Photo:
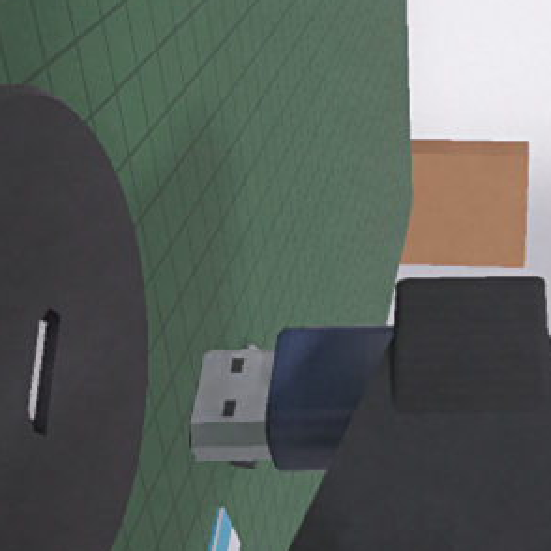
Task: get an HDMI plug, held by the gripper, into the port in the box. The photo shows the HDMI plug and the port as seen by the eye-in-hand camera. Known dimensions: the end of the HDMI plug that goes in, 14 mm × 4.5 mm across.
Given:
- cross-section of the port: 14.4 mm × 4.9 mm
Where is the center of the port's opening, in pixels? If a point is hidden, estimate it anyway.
(44, 369)
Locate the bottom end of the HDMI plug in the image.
(200, 399)
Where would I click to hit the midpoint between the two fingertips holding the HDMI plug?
(474, 360)
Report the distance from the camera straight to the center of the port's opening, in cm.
12.7 cm
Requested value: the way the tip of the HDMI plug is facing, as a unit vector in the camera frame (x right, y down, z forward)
[-1.00, 0.02, 0.02]
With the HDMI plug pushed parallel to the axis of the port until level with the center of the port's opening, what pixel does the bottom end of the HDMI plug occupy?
(47, 394)
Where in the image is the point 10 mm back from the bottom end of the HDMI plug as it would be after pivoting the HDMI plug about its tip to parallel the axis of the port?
(287, 402)
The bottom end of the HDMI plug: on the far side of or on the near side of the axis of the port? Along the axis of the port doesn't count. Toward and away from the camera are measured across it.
Far side
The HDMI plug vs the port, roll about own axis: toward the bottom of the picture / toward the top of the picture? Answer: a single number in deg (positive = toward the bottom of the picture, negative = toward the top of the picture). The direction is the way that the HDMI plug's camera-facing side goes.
-26.4
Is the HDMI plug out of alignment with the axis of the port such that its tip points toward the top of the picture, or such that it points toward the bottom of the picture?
Down
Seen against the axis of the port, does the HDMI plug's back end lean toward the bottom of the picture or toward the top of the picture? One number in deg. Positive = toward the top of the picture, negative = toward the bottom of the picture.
+2.8
